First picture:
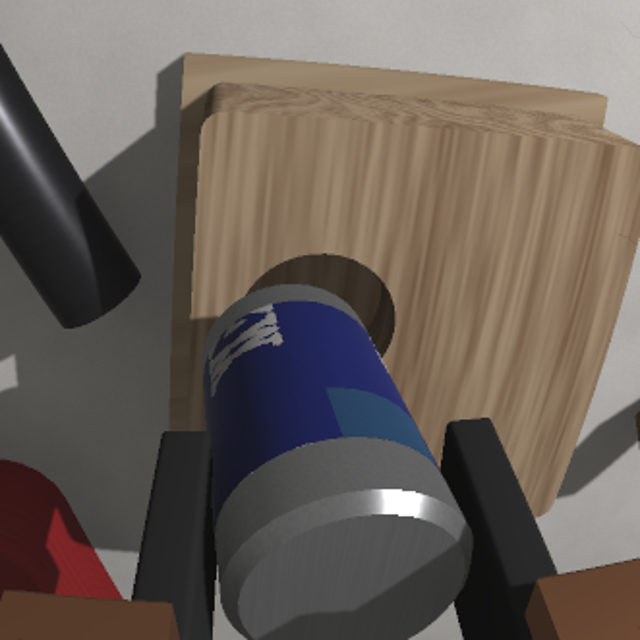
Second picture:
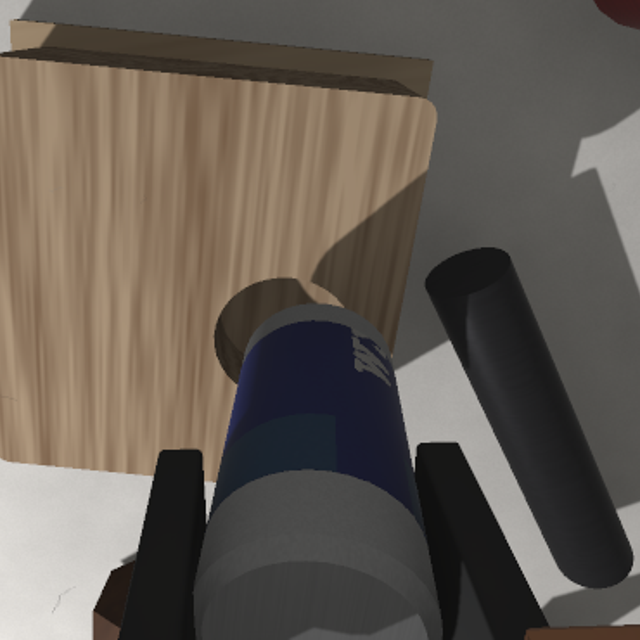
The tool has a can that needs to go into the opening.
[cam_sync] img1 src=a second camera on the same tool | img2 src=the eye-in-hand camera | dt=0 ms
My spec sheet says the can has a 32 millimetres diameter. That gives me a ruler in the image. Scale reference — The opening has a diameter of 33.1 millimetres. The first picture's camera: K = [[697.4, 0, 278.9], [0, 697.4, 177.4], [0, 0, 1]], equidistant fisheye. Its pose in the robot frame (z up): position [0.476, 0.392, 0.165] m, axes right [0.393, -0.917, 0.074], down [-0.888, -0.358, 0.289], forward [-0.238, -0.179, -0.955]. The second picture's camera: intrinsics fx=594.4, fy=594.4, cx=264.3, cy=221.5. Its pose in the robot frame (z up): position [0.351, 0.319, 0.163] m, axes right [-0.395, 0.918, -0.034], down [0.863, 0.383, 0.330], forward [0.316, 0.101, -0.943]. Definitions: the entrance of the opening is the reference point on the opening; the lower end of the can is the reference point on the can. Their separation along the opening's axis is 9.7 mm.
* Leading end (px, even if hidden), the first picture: x=285, y=355
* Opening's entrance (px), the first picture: x=316, y=327
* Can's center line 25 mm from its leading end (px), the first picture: x=306, y=431
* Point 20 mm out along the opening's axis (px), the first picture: x=330, y=380
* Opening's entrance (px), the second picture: x=284, y=341
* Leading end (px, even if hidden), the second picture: x=317, y=363
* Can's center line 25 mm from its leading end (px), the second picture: x=316, y=443
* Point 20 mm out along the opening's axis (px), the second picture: x=283, y=393
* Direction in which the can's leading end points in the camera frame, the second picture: [0.09, -0.35, 0.93]
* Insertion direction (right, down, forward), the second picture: [0.03, -0.33, 0.94]
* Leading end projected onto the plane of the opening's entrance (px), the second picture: x=315, y=340
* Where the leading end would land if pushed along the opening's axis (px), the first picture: x=281, y=330
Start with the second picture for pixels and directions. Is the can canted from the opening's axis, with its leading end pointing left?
No
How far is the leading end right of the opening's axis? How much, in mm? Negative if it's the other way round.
7.3
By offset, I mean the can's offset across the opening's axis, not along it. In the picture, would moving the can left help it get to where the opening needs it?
Yes
